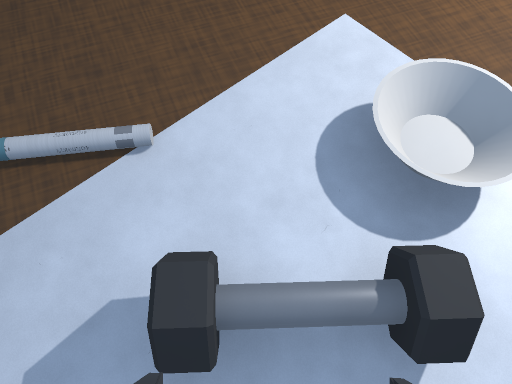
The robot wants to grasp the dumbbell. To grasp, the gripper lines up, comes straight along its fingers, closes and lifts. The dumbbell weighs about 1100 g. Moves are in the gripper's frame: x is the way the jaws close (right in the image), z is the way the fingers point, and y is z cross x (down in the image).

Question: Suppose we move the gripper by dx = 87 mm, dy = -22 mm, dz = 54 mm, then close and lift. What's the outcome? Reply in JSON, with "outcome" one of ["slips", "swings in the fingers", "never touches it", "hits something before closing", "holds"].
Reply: {"outcome": "never touches it"}

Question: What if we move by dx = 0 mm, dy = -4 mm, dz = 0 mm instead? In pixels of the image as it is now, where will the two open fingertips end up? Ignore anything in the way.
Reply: [162, 366] and [389, 371]

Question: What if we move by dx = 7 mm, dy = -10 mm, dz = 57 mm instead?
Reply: [202, 296] and [368, 300]

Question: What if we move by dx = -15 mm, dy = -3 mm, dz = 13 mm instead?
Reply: [131, 351] and [339, 356]

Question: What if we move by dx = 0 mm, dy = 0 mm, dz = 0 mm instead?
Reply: [161, 378] and [387, 383]

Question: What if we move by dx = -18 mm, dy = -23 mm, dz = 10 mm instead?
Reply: [121, 304] and [337, 309]

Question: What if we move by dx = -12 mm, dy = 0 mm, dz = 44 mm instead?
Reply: [156, 326] and [331, 330]
